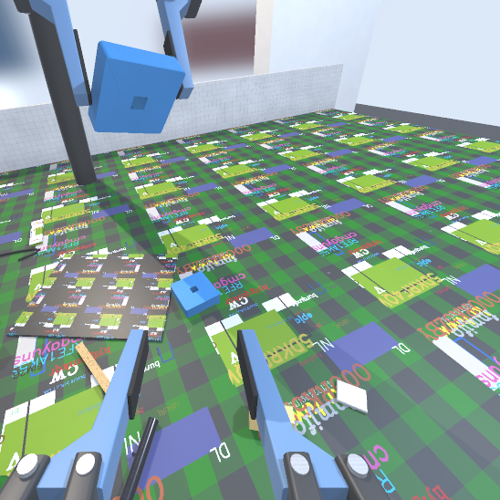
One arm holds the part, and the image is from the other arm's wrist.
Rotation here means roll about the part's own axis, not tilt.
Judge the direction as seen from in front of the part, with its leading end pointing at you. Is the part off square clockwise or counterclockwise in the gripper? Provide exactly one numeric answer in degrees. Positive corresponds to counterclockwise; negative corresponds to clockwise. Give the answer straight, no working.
-15.6
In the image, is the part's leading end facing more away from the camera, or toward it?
toward
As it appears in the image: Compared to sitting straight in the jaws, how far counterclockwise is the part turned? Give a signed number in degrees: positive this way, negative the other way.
-15.6
